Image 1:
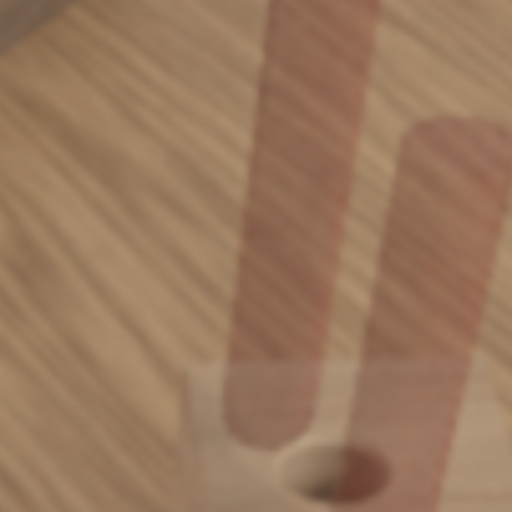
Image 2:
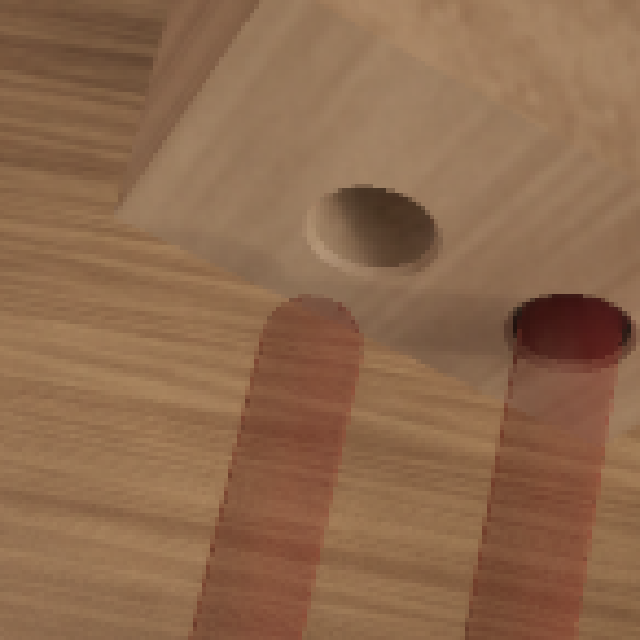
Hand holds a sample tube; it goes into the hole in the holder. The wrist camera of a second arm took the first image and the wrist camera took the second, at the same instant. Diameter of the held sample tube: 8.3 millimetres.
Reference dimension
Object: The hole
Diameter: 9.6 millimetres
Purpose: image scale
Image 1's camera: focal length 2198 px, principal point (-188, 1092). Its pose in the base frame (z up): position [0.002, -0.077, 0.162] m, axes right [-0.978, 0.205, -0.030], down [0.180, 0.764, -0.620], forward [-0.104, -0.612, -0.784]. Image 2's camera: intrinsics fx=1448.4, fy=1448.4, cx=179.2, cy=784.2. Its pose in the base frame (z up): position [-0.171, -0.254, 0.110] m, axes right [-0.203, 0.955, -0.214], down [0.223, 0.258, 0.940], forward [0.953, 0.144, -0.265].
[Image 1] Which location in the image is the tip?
(263, 441)
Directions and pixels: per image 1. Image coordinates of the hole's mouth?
(332, 468)
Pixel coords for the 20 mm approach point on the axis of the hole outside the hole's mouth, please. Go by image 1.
(369, 270)
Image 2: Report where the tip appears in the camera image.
(320, 305)
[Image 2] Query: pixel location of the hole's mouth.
(372, 235)
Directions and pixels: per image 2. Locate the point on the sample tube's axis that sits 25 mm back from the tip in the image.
(257, 586)
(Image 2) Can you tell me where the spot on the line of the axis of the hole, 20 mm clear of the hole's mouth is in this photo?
(323, 462)
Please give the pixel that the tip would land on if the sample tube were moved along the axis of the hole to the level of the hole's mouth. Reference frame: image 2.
(327, 275)
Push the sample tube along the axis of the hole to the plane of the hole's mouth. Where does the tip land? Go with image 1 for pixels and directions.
(259, 468)
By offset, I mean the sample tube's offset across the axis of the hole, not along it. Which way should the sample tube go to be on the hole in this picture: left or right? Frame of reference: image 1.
right
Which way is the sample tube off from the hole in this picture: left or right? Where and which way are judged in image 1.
left
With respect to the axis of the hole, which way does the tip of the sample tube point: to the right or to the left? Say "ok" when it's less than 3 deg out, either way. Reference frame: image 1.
ok
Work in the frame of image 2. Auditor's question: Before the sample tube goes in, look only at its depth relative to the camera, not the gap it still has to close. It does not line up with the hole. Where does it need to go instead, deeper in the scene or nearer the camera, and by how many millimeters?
Nearer the camera, 6.1 mm
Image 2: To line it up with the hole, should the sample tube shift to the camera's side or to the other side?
the camera's side
